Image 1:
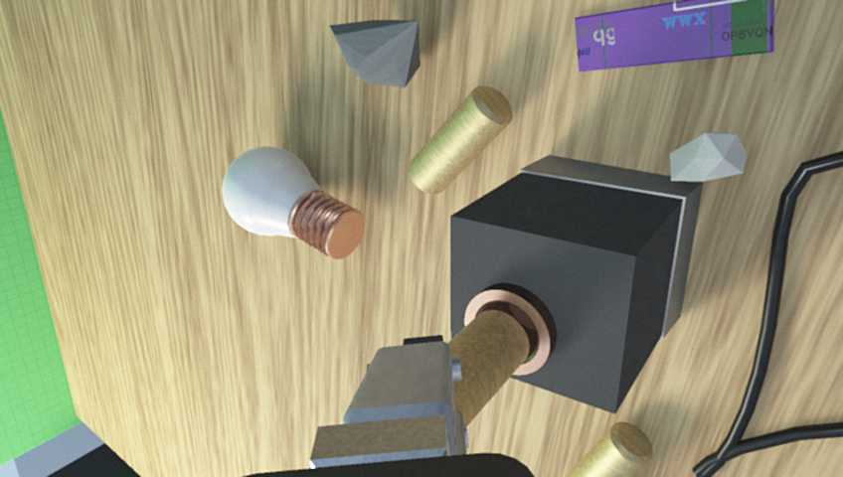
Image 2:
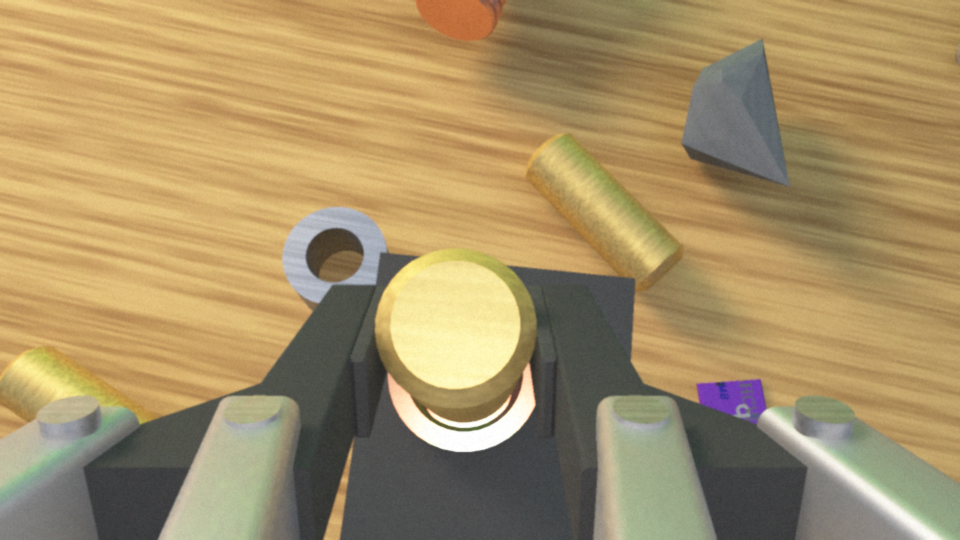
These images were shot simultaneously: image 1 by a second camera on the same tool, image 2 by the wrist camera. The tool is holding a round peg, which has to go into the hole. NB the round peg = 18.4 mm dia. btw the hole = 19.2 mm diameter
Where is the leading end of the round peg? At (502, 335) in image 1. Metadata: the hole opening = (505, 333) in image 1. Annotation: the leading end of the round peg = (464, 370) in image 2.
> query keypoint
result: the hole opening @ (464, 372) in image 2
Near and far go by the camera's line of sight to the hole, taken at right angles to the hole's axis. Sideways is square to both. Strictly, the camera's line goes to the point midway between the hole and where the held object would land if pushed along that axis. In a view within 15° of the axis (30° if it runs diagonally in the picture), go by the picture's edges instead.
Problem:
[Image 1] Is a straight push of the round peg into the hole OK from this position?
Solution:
Yes. It's lined up and straight, so slide it straight in.
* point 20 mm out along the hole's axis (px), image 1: (471, 367)
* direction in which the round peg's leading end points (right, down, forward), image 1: [0.55, -0.36, 0.75]
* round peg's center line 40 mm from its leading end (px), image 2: (457, 336)
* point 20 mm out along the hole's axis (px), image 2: (462, 358)
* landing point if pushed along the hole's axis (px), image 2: (464, 371)
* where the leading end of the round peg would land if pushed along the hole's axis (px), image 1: (505, 333)
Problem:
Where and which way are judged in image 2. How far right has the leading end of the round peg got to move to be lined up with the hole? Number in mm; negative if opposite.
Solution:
0
